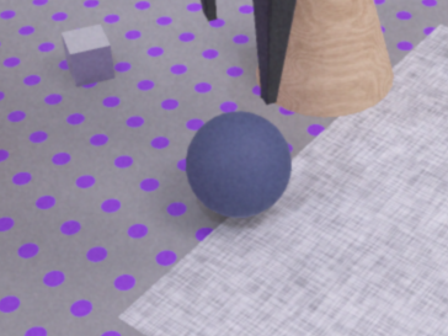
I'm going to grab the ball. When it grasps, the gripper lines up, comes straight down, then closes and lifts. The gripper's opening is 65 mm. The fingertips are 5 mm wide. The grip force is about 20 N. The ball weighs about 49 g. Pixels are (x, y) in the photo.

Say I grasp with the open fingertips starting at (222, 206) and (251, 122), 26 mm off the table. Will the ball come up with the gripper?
Yes.
